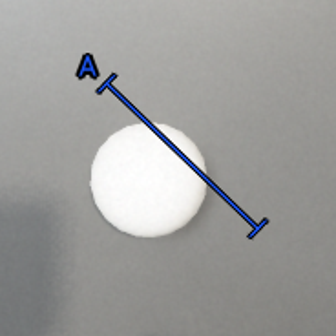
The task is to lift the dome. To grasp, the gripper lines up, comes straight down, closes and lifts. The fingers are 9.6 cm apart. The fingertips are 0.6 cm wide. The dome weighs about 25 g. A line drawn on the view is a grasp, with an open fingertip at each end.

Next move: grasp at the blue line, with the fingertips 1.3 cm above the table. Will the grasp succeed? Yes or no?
No
